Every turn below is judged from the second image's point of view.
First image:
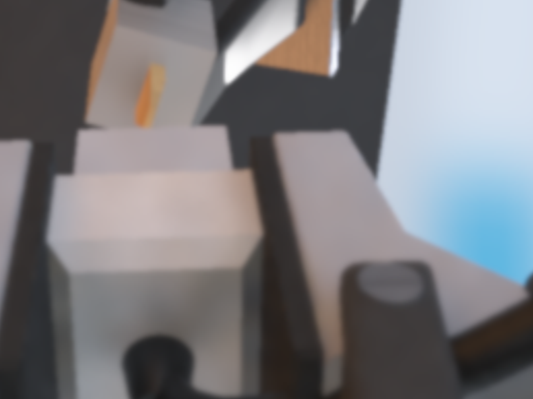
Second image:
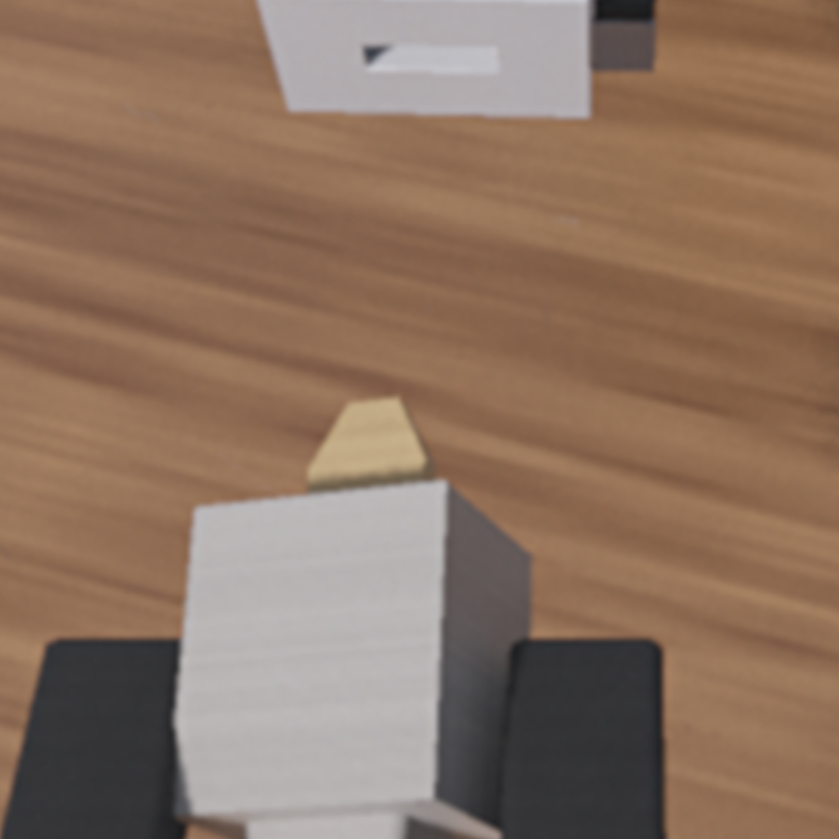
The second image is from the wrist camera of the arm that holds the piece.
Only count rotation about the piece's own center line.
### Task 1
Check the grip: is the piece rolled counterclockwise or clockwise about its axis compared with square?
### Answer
Counterclockwise
